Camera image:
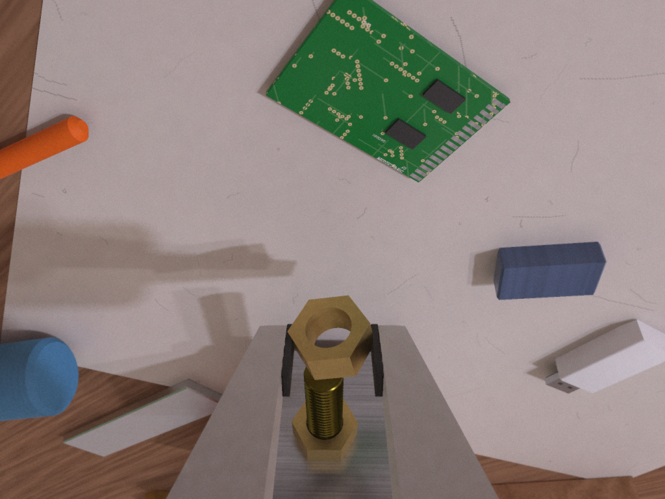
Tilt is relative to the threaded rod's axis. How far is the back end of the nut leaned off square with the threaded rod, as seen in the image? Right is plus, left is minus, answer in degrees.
-11°
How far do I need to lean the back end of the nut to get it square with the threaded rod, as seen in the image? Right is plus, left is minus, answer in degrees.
11°
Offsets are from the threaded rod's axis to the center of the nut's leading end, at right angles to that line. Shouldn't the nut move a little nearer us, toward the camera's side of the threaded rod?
Yes
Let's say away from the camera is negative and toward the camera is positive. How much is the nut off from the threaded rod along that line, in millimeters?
-1.2 mm
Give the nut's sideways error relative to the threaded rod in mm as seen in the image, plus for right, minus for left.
+3.4 mm
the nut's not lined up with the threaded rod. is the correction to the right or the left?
to the left
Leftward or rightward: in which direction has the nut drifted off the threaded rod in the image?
Rightward
